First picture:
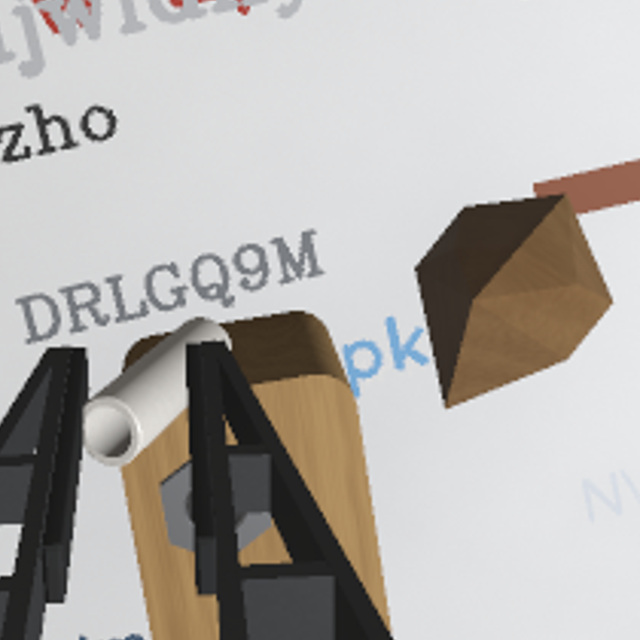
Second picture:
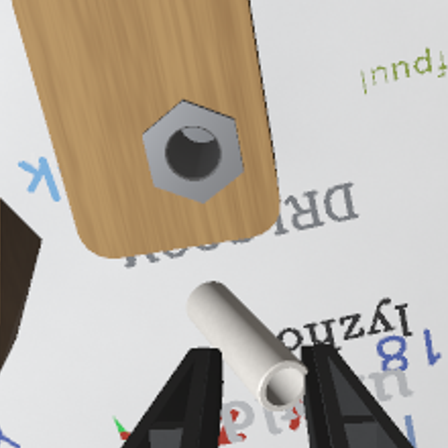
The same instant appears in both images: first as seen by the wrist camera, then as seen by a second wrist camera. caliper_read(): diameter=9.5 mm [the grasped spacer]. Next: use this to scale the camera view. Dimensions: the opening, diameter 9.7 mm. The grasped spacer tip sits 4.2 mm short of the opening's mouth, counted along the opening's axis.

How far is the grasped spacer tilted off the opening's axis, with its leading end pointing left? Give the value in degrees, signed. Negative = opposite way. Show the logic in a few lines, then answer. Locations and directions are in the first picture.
Leading end at (203, 346)
30 mm back along its center line: (114, 425)
If it were straight, that would be at (212, 434)
The difference has a component of 96.9 px left
At about 7.68 px/mm, that's 96.9 / 7.68 = 12.6 mm
Its back end leans asin(12.6 / 30) = 25° that way, so its leading end points right
Final answer: -25

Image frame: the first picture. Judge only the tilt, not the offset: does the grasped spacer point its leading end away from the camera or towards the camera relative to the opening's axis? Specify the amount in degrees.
3° away

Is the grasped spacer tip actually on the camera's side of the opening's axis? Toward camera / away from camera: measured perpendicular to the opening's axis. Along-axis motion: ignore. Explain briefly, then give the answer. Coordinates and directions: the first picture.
The first picture: leading end at (203, 346), opening at (216, 506)
The second picture: leading end at (208, 303), opening at (193, 153)
Let g be the gap along the axis, d the offset away from the first picture's camera, and s the offset to the right in the first picture
s ≈ 0.4 mm
In the first picture it looks -23.3 mm out along the axis: 0.49 g + 0.87 d = -23.3
In the second picture it looks 27.4 mm out along the axis: 0.29 g - 0.9 d + 0.33 s = 27.4
Solving: g = 4.0 mm, d = -29.0 mm
Final answer: Yes
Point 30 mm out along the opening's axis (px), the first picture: (226, 621)
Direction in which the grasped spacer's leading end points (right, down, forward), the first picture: [0.38, -0.11, 0.92]
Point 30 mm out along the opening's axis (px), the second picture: (180, 210)
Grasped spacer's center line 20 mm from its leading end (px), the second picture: (252, 351)
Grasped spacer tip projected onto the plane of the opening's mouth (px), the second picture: (209, 294)
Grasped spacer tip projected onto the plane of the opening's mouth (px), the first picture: (202, 336)
